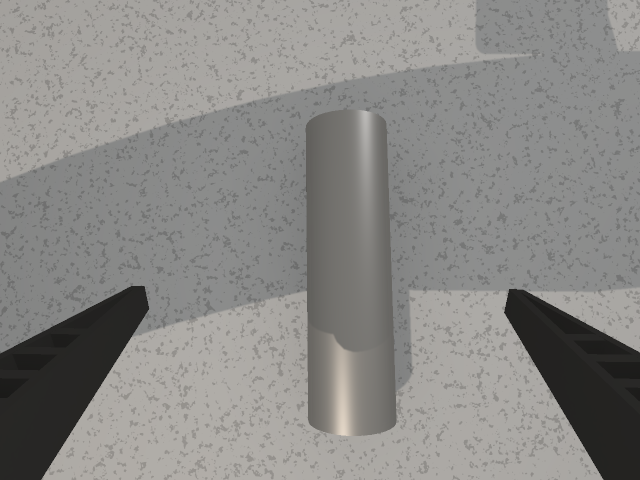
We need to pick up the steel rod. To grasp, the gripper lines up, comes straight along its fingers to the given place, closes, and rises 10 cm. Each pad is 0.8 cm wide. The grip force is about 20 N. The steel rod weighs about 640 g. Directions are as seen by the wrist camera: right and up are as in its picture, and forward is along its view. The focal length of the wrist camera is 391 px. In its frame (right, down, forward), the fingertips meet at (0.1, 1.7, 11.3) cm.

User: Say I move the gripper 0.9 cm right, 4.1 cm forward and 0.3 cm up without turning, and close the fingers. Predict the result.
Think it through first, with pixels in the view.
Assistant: Open fingertips: (214, 274) and (478, 276)
Their height above the table: 0.7 cm
Way in: clear.
The fingers overlap it by 3.0 cm from their tips.
Width at the pads: 3.0 cm
Once gripped, the pads press on it head-on.
Weight: about 640 g
Center of mass: (348, 267)
The pads can hold that.
Answer: It's held firmly, and lifts cleanly.
